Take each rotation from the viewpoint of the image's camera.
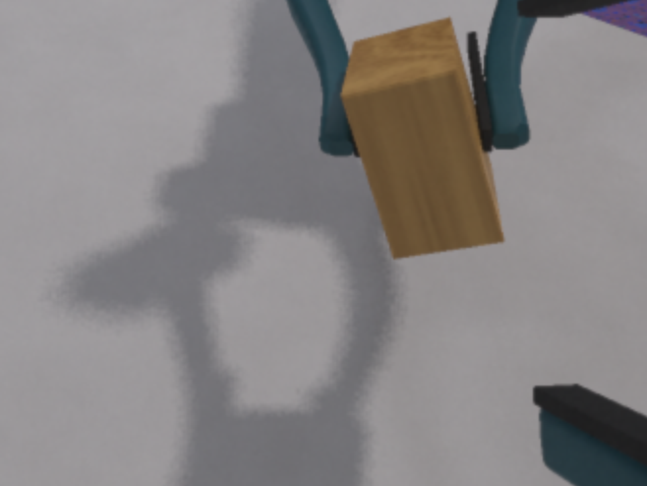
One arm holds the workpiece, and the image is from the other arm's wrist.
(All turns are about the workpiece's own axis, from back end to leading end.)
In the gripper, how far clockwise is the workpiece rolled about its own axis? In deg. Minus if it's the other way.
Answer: -11
